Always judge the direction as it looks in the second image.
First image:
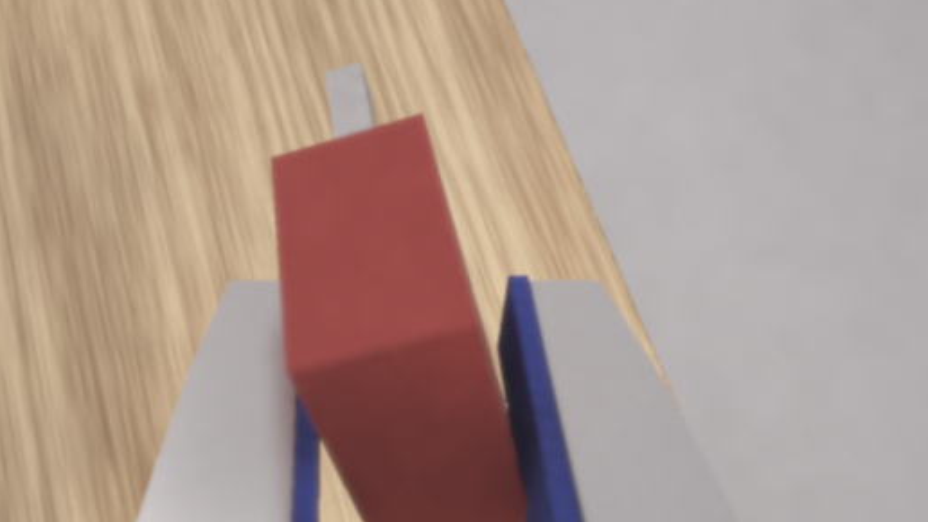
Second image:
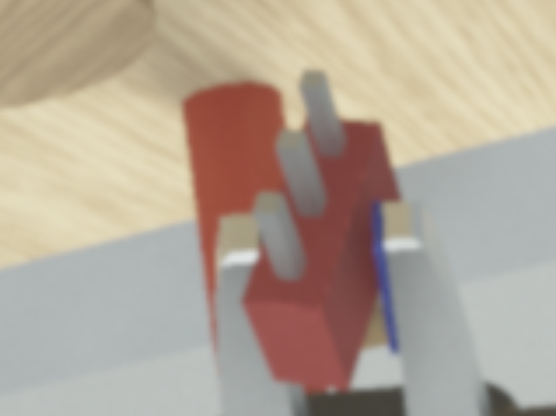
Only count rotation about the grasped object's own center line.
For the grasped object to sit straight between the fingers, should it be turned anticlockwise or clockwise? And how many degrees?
16.5 degrees anticlockwise
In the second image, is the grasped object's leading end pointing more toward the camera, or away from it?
toward
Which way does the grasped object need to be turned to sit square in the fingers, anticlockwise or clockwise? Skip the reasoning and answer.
anticlockwise
